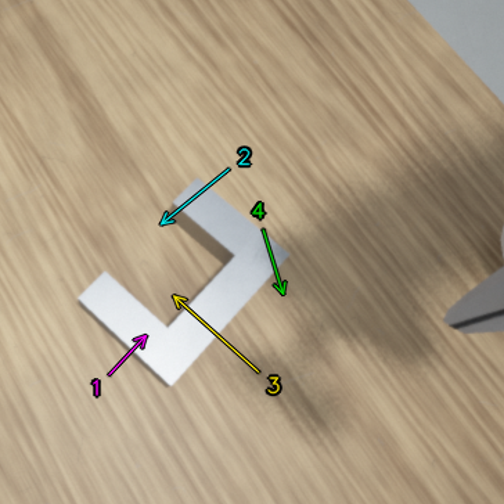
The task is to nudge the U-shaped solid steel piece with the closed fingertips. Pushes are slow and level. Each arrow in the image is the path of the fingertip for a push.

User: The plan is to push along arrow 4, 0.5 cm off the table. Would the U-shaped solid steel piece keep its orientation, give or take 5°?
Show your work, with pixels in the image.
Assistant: The push goes from (263, 229) to (283, 294).
In the image, it goes mostly down.
The center of mass is at (190, 289).
The push's line passes right of the center of mass.
Pushing down, right of the center of mass, turns it clockwise.
Answer: No
